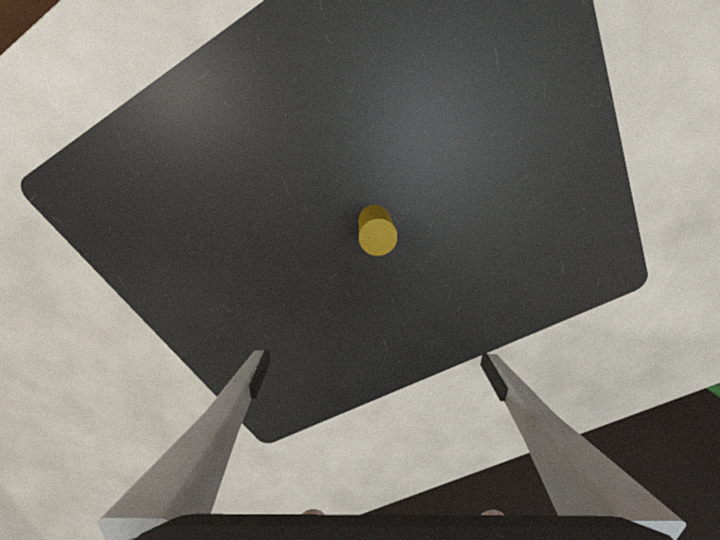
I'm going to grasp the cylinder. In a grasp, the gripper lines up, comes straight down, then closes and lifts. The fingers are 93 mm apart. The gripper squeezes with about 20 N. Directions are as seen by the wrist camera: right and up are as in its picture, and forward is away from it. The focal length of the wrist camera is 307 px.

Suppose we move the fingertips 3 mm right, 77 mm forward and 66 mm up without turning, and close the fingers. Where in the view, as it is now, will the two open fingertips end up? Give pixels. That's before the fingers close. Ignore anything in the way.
(307, 228) and (441, 231)

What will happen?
It's held firmly, and lifts cleanly.

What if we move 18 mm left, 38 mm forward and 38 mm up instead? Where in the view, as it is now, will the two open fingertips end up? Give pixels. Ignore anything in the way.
(256, 268) and (422, 271)
